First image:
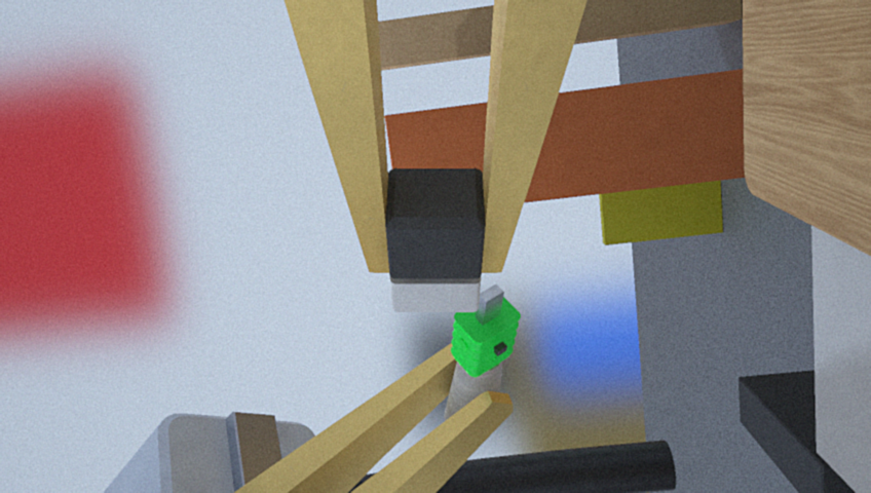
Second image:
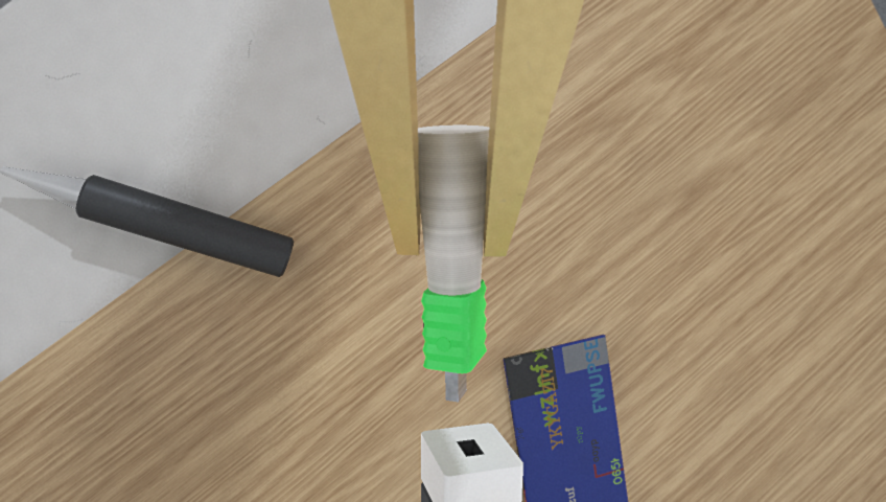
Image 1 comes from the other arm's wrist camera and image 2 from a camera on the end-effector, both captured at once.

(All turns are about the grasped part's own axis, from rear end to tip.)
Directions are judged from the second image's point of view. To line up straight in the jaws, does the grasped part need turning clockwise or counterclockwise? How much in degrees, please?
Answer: Counterclockwise, 20°
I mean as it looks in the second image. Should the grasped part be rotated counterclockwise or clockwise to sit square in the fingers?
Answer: Counterclockwise
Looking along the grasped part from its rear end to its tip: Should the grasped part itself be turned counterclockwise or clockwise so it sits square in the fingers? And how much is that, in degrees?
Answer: Counterclockwise, 20°
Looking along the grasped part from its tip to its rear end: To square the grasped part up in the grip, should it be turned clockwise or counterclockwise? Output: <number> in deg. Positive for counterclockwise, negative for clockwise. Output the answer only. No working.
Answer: -20
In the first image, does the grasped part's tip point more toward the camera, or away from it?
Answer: Toward
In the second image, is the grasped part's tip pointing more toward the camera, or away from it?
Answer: Away
